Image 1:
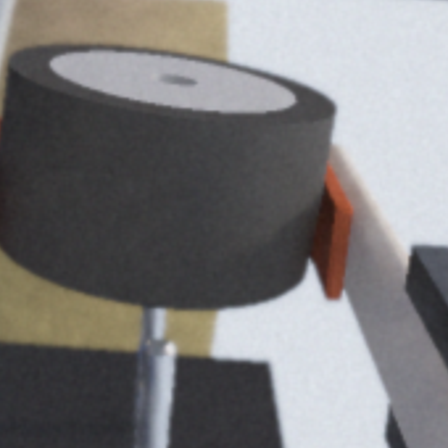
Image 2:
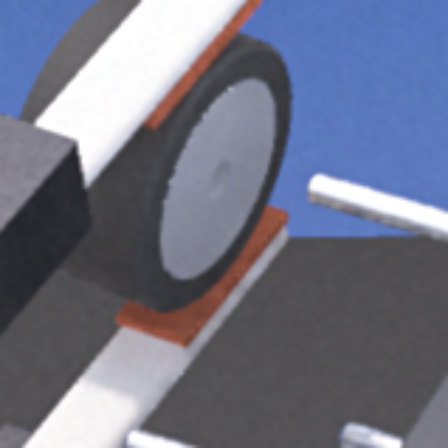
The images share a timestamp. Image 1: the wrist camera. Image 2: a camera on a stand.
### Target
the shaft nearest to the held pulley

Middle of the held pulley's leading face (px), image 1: (148, 247)
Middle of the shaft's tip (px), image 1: (159, 342)
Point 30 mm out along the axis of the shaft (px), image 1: (180, 102)
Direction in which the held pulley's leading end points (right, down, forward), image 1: [-0.15, 0.97, 0.21]
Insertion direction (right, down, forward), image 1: [-0.08, 0.96, 0.28]
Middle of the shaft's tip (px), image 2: (310, 186)
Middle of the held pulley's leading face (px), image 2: (219, 179)
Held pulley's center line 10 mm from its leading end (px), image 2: (152, 152)
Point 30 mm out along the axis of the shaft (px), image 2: (101, 124)
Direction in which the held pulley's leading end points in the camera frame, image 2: [0.90, 0.35, -0.25]
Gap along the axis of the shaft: 13 mm
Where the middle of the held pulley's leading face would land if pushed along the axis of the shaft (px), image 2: (308, 206)
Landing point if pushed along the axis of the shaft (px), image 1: (139, 346)
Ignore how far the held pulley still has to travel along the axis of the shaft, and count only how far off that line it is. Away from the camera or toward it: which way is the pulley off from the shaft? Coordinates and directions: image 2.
away
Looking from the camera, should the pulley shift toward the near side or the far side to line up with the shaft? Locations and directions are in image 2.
Near side
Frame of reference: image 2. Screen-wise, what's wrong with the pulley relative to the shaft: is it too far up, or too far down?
It's too far down on the screen.
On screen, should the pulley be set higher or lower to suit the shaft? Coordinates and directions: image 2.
higher
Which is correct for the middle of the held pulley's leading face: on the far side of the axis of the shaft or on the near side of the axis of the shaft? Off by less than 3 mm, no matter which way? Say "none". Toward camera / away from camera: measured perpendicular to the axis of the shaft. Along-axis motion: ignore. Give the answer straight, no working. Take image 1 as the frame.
none
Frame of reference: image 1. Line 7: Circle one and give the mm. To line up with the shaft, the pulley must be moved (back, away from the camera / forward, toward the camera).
Back, away from the camera, 1 mm
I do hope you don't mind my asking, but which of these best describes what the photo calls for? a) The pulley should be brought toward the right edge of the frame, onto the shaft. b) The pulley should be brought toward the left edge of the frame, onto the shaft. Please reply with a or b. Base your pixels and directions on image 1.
a
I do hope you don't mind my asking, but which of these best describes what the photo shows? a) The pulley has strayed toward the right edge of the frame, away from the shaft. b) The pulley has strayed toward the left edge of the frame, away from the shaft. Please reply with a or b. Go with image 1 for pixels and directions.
b
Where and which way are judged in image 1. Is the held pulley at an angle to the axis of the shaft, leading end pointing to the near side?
Yes
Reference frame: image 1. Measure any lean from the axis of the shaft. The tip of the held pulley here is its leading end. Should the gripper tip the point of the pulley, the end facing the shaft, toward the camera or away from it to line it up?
Away from it
